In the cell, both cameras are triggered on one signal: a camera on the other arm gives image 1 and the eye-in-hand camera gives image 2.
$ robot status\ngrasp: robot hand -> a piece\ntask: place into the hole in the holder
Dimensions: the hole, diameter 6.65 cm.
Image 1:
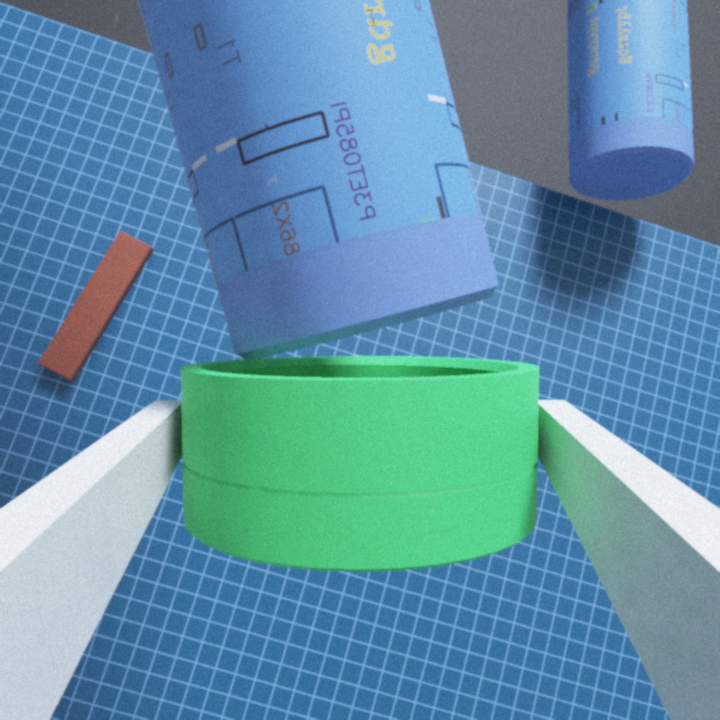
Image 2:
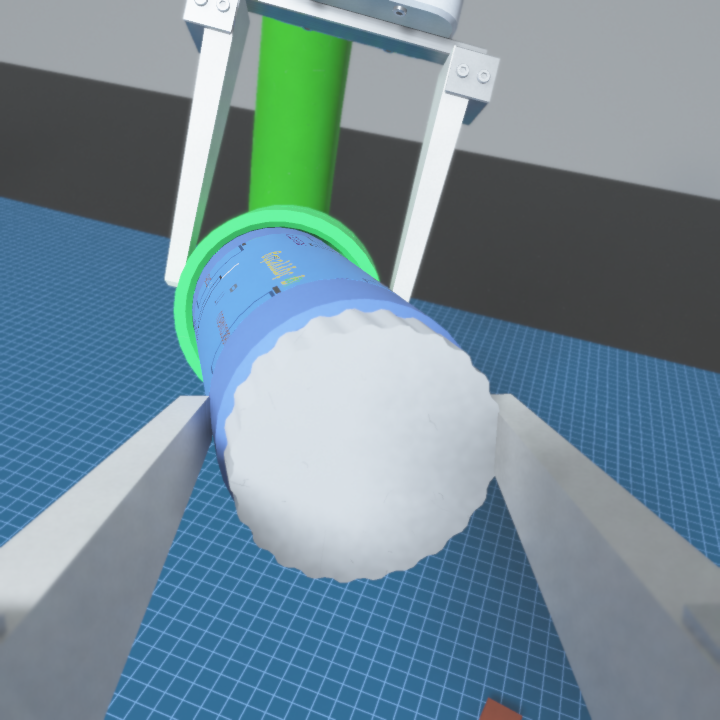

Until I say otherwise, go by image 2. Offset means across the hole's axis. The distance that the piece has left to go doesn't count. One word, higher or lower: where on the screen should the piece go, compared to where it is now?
lower
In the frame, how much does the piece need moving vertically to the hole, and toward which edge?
5 mm, toward the bottom edge
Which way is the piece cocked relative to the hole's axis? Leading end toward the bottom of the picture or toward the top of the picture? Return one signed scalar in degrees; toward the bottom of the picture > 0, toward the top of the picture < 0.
-3
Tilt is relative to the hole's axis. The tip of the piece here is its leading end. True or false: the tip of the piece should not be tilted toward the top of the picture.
True
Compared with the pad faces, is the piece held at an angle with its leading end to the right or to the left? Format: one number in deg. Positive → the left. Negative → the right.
+14
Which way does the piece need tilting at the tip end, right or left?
Right
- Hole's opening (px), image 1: (359, 365)
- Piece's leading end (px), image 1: (368, 328)
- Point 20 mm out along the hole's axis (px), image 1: (359, 276)
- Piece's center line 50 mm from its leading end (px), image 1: (309, 102)
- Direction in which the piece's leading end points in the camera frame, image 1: [0.25, 0.97, 0.06]
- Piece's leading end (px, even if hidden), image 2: (275, 309)
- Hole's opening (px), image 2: (280, 317)
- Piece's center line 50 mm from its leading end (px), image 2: (302, 350)
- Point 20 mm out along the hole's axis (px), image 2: (275, 329)
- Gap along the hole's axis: 8 mm
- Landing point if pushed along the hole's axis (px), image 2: (278, 304)
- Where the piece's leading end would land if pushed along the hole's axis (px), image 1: (368, 366)
